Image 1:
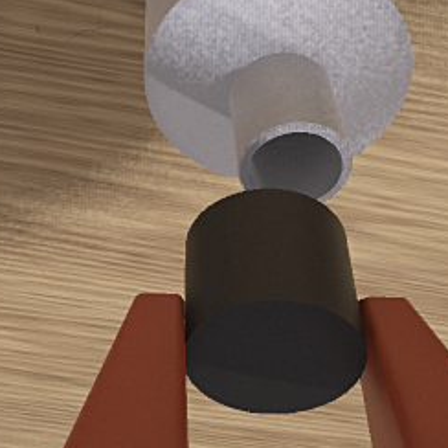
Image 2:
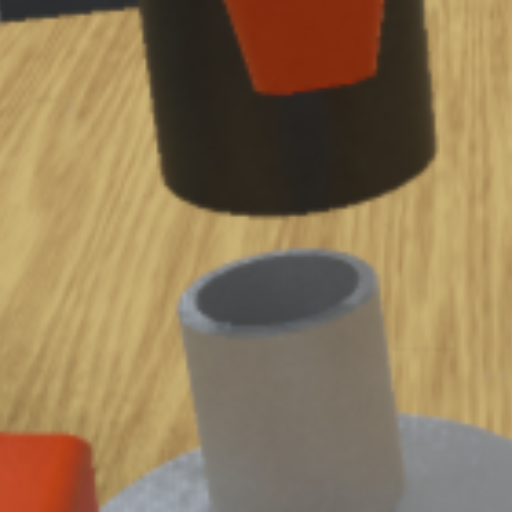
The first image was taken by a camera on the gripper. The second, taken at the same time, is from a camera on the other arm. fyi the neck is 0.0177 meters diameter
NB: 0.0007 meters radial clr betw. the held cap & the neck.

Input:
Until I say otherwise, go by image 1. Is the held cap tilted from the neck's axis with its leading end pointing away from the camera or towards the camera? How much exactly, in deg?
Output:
1° towards
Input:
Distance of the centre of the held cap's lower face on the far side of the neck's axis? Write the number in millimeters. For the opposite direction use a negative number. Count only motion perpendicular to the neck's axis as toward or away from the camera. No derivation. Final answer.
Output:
1.9
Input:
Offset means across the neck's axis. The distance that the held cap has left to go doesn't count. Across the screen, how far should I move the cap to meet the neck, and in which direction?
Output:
6.2 mm to the right
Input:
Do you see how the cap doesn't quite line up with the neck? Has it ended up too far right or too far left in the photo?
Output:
It's ended up too far left.
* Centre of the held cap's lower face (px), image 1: [265, 246]
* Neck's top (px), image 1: [295, 169]
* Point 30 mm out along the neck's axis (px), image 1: [325, 321]
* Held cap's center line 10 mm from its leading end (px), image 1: [269, 300]
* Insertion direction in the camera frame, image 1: [0.01, -0.57, 0.82]
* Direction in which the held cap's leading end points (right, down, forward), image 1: [0.05, -0.60, 0.80]
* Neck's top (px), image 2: [277, 288]
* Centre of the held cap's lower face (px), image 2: [299, 160]
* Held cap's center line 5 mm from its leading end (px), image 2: [293, 104]
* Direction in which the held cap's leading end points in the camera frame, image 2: [0.09, 0.95, 0.31]
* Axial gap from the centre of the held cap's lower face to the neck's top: 13.5 mm
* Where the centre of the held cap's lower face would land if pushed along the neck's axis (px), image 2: [321, 308]
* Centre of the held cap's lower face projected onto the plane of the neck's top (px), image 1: [256, 185]
